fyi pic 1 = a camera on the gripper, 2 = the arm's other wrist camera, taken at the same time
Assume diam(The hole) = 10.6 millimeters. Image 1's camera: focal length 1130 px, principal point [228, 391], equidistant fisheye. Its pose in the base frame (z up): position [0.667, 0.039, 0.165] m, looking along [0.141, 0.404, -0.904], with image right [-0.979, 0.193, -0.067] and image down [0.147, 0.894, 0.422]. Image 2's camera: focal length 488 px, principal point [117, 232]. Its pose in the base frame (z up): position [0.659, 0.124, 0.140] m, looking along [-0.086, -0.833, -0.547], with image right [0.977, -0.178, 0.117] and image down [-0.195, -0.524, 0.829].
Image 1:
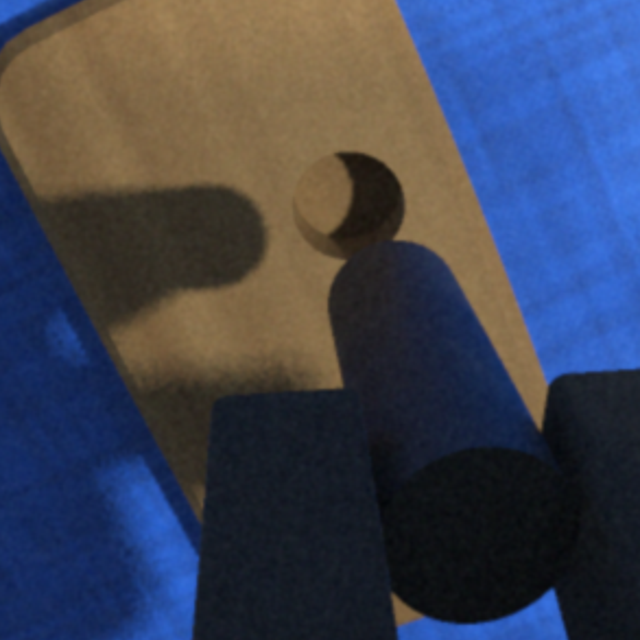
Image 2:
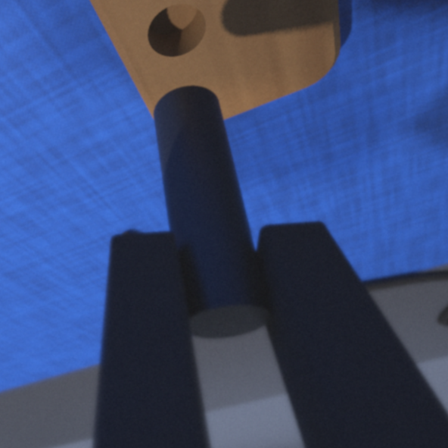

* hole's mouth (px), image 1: [348, 206]
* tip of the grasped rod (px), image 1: [394, 304]
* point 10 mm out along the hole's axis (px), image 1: [352, 238]
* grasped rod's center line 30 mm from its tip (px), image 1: [464, 497]
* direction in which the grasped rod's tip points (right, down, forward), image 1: [0.01, -0.40, 0.92]
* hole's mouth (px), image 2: [176, 31]
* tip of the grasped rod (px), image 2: [186, 111]
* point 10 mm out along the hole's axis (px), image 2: [187, 67]
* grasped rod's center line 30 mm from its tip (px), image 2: [220, 290]
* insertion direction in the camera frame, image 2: [-0.12, -0.83, 0.55]
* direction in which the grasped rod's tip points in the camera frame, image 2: [-0.06, -0.84, 0.53]
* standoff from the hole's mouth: 22.0 mm
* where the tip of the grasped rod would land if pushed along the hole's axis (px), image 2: [162, 25]
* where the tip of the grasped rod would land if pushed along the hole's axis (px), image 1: [377, 221]
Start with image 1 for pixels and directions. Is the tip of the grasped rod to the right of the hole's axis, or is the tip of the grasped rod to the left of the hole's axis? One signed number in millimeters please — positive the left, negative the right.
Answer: -2.4
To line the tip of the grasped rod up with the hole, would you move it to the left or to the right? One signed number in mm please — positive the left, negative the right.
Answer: 2.4
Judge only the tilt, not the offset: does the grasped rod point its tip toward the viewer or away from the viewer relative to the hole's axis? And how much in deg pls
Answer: away, 1°
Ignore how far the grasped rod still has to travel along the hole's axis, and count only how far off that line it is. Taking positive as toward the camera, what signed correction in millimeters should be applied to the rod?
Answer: +1.9 mm
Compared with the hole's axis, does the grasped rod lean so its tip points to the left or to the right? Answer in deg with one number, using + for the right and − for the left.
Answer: -3
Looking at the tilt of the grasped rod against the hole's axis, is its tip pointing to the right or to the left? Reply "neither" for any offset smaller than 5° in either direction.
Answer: neither
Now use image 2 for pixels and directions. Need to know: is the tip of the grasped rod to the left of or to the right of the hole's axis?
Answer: left
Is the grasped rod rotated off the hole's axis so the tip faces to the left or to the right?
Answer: right
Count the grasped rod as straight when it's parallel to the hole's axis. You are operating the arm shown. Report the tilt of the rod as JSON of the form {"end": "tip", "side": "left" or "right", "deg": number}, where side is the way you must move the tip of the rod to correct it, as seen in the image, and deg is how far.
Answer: {"end": "tip", "side": "left", "deg": 3}
